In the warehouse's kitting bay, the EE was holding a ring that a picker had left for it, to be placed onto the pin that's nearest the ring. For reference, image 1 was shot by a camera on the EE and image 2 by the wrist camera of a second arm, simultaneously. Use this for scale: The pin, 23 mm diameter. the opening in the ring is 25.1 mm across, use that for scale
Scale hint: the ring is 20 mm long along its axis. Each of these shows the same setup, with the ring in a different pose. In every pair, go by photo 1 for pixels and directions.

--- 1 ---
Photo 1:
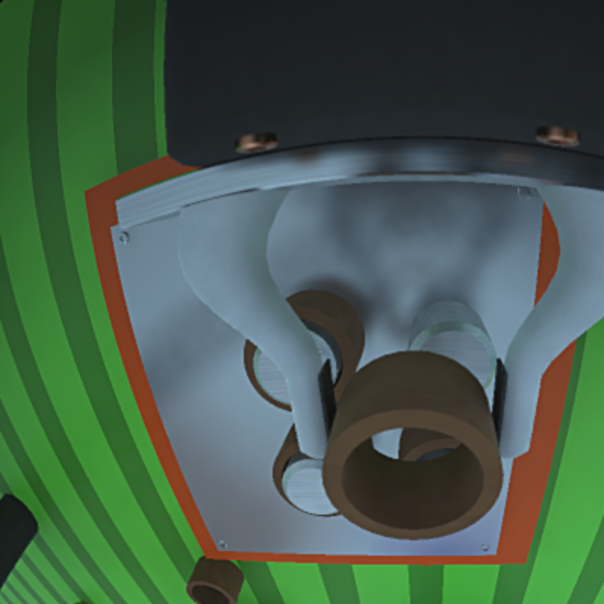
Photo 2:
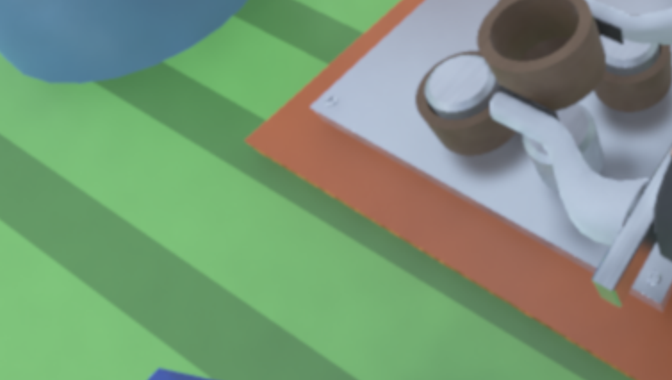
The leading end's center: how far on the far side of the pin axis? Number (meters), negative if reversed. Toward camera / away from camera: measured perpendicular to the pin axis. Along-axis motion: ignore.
0.003
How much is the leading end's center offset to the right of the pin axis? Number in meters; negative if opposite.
-0.009

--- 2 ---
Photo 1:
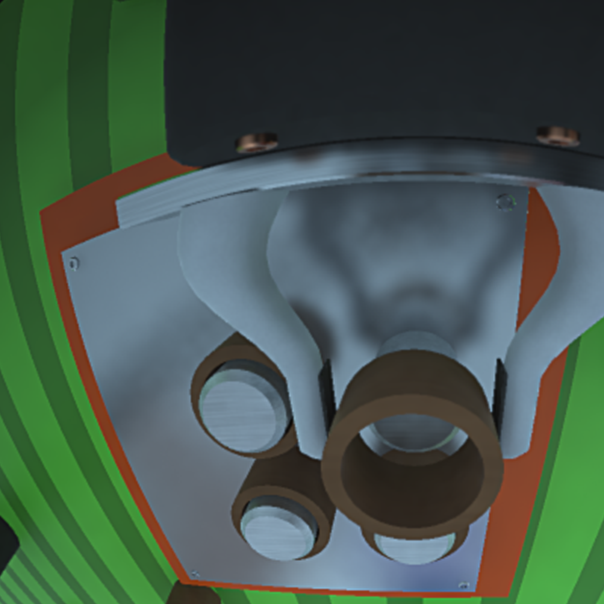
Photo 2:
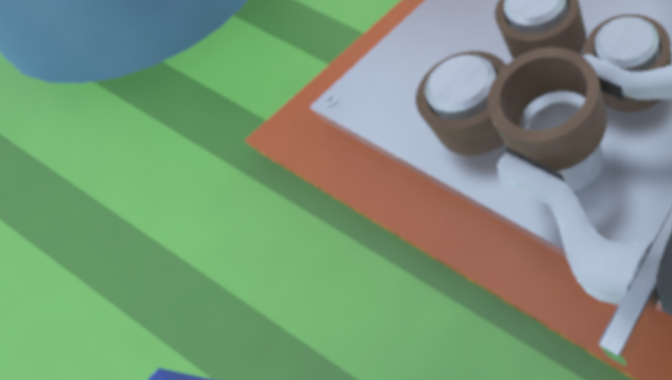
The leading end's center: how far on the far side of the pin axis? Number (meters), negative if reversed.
0.000
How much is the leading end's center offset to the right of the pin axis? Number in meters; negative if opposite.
0.000

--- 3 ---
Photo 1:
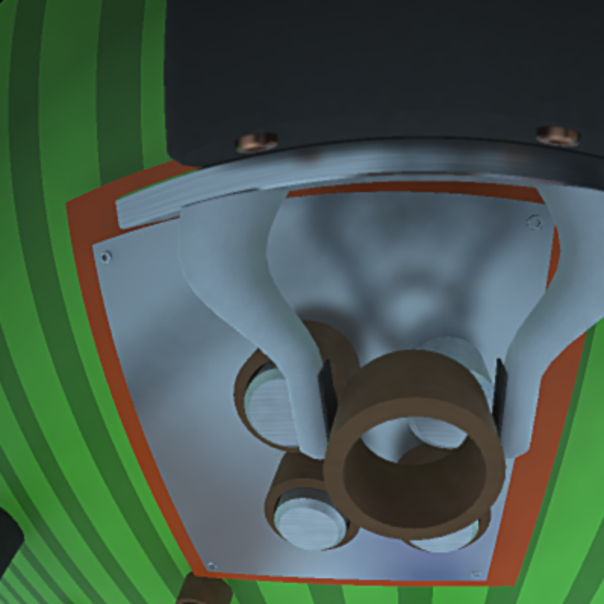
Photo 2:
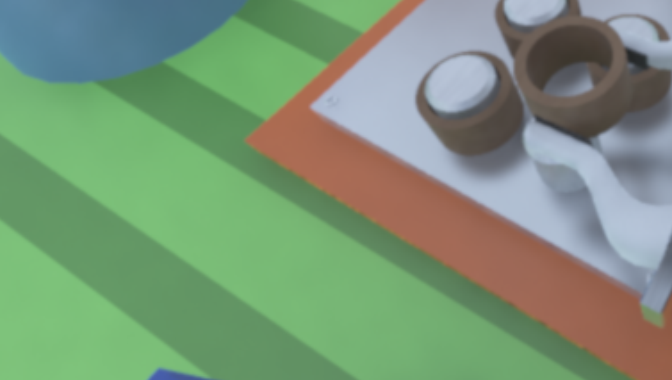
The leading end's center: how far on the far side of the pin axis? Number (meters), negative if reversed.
-0.005
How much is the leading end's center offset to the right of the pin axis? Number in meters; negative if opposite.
-0.009
